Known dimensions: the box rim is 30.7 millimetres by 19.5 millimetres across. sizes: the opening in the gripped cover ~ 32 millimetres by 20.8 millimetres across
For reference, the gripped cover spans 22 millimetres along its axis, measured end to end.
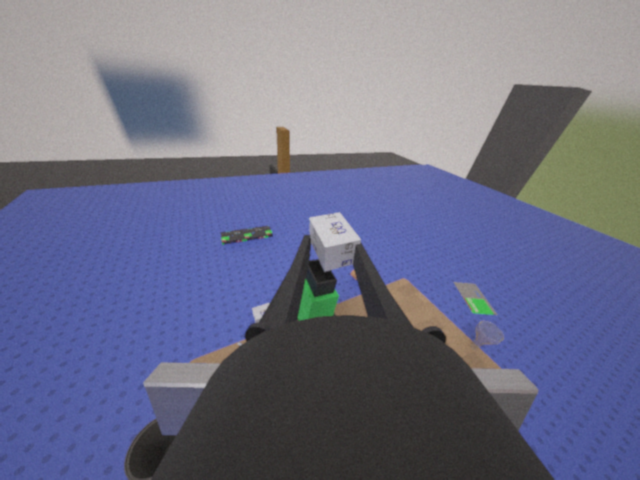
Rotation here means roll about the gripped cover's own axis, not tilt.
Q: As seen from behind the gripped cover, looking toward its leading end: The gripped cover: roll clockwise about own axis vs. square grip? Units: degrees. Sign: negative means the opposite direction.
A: -20
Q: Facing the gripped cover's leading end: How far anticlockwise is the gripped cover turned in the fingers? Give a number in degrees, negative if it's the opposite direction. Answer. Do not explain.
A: -20
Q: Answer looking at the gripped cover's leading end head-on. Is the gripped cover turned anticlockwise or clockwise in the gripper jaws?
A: Clockwise
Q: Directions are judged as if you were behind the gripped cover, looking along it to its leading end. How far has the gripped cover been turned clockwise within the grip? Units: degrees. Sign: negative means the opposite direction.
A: -20
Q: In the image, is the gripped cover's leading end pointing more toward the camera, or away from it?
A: Away
